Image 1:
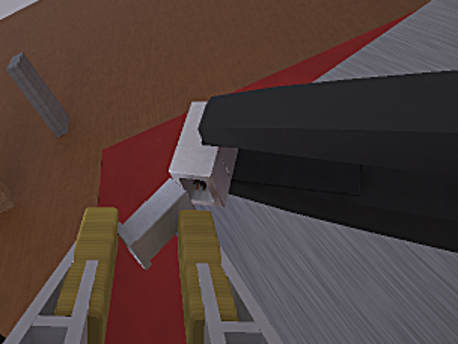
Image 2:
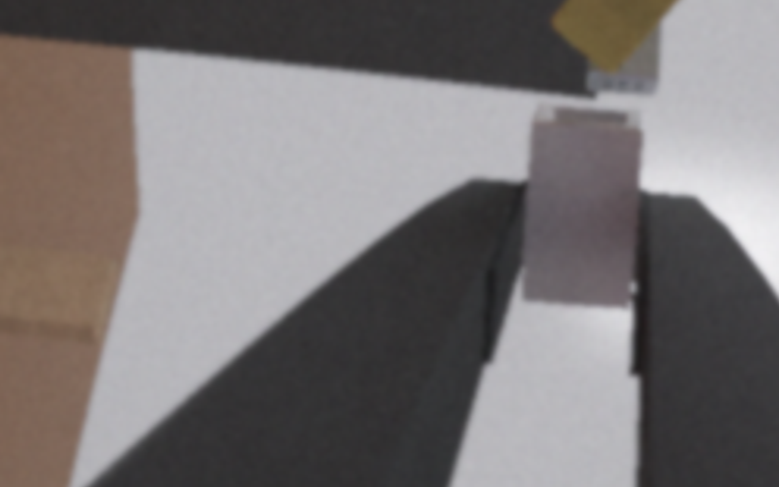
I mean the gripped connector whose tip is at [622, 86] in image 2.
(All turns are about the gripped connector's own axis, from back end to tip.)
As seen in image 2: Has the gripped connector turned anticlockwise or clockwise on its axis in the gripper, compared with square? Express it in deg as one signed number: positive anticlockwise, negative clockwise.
-32
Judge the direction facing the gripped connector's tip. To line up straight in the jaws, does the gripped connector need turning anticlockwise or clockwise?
Anticlockwise
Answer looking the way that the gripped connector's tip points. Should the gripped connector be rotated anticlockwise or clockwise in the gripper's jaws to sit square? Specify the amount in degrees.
32 degrees clockwise
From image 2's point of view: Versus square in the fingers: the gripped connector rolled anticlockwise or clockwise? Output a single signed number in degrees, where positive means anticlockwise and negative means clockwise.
-32
